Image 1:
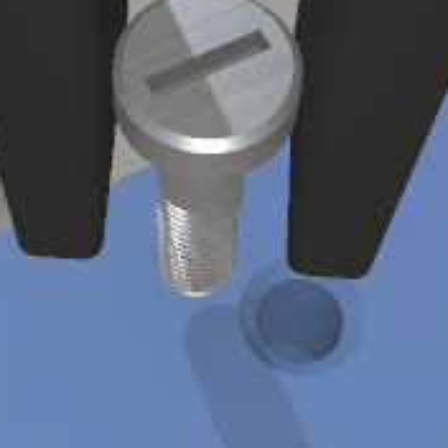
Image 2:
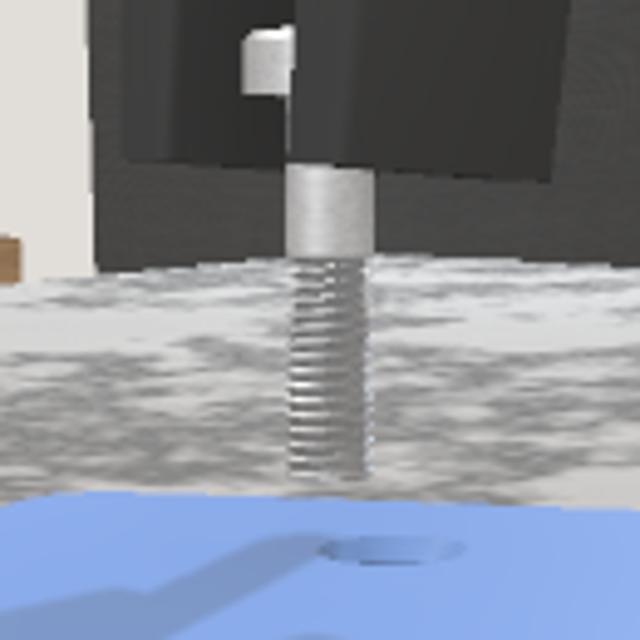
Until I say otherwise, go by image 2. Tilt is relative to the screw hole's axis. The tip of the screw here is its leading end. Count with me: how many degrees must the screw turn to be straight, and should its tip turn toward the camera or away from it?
1.5 degrees, away from the camera.

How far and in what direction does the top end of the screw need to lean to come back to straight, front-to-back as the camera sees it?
1.5° toward the camera

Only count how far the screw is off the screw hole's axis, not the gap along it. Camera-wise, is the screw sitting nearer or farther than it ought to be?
farther

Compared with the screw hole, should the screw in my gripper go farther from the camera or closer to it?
It should go closer to the camera.

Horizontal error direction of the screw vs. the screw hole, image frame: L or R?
L

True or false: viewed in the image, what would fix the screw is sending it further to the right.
True
